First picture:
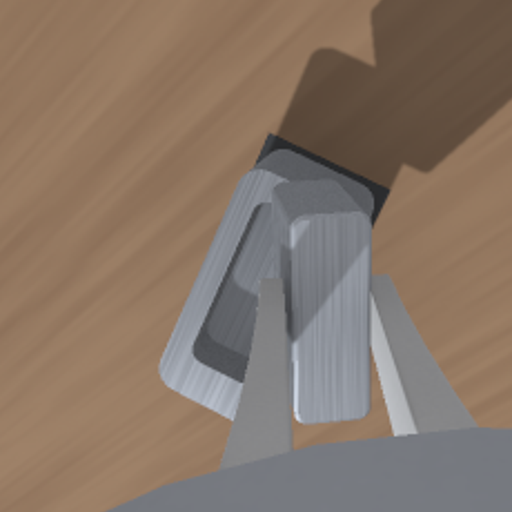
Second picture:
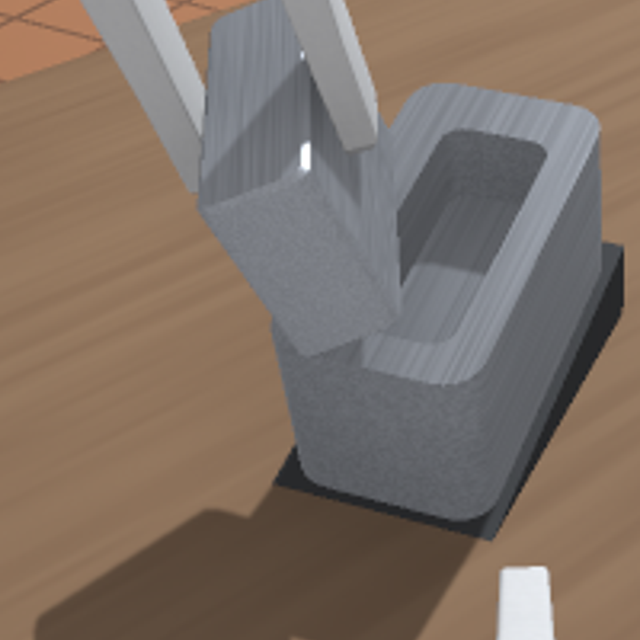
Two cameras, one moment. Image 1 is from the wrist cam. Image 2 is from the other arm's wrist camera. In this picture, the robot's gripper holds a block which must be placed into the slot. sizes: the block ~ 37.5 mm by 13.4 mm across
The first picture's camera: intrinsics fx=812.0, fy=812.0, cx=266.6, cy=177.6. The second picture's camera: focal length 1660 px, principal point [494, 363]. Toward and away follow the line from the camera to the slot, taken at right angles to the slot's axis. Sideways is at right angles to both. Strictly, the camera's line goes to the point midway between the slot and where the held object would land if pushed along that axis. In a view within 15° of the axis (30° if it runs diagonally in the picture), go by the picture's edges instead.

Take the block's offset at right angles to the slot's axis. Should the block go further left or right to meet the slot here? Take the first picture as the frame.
left
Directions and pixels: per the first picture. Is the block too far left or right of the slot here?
right
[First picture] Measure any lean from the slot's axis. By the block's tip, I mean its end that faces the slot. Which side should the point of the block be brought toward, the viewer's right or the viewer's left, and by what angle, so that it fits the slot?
The viewer's right, 17°
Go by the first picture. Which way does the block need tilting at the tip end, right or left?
Right
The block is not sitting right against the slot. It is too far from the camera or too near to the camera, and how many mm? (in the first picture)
Too near to the camera, by 12.6 mm.
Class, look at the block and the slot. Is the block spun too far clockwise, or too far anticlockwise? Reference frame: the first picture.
anticlockwise
